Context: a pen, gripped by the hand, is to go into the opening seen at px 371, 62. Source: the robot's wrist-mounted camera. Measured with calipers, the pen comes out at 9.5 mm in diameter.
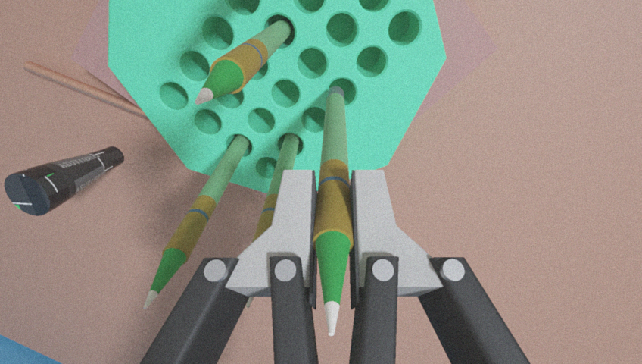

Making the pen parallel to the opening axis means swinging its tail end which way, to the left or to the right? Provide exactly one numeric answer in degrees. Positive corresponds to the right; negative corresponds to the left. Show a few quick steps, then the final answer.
Leading end at (335, 94)
50 mm back along its center line: (334, 128)
If it were straight, that would be at (336, 128)
The difference has a component of 1.8 px to the left
At about 2.37 px/mm, that's 1.8 / 2.37 = 0.8 mm
Its tail end leans asin(0.8 / 50) = 1° that way, so its leading end points to the right
Answer: +1
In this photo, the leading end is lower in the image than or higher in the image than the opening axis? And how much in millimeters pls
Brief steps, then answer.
Leading end at (335, 94), opening at (371, 62)
Gap along the axis ≈ 4.6 mm
Pushed straight in, it lands at (335, 91)
Its miss has a component of 29.2 px toward the bottom of the picture
Scale that way ≈ 1.84 px/mm
Offset = 29.2 / 1.84 = 15.9 mm
Answer: lower, 15.9 mm
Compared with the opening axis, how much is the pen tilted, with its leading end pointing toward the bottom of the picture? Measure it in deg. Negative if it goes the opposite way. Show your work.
Leading end at (335, 94)
50 mm back along its center line: (334, 128)
If it were straight, that would be at (336, 128)
The difference has a component of 0.2 px toward the bottom of the picture
At about 2.23 px/mm, that's 0.2 / 2.23 = 0.1 mm
Its tail end leans asin(0.1 / 50) = 0° that way
Answer: 0
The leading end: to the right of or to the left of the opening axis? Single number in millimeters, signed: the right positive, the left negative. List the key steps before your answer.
Leading end at (335, 94), opening at (371, 62)
Gap along the axis ≈ 4.6 mm
Pushed straight in, it lands at (335, 91)
Its miss has a component of 34.8 px to the left
Scale that way ≈ 1.8 px/mm
Offset = 34.8 / 1.8 = 19.3 mm
Answer: -19.3
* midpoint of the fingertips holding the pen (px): (333, 187)
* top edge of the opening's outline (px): (372, 46)
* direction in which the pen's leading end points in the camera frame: [0.02, -0.52, 0.85]
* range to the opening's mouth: 18.3 cm
